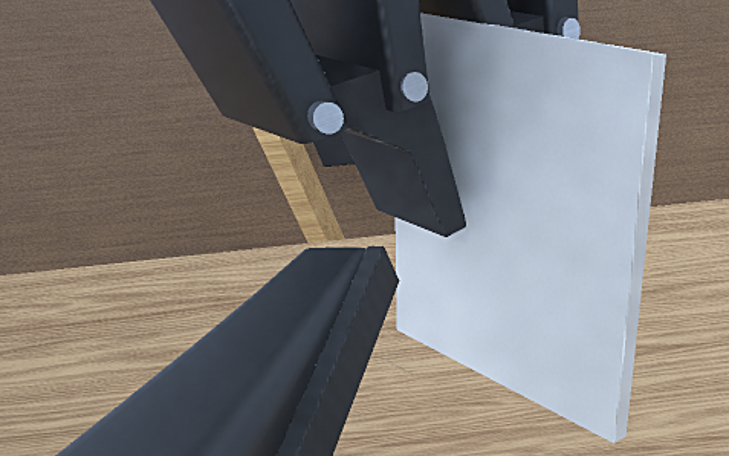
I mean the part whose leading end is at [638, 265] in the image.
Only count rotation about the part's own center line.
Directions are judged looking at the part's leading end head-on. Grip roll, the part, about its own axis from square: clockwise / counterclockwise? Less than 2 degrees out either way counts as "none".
clockwise
